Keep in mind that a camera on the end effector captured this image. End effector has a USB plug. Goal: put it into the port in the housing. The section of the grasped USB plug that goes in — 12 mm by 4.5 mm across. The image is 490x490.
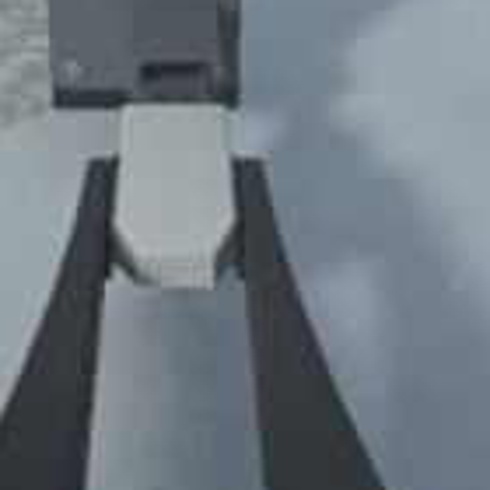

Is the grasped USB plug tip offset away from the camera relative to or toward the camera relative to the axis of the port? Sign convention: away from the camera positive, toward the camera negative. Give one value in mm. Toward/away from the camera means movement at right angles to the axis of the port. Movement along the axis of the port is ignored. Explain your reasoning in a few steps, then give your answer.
Tip at (175, 89), port at (174, 77)
Gap along the axis ≈ 4.9 mm
Pushed straight in, it lands at (175, 76)
Its miss has a component of 0.1 px toward the camera
Scale that way ≈ 4.47 px/mm
Offset = 0.1 / 4.47 = 0.0 mm
Answer: 0.0
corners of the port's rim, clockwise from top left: (143, 66), (205, 66), (205, 87), (143, 87)
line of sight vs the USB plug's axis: 31°
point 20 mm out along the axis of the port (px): (174, 135)
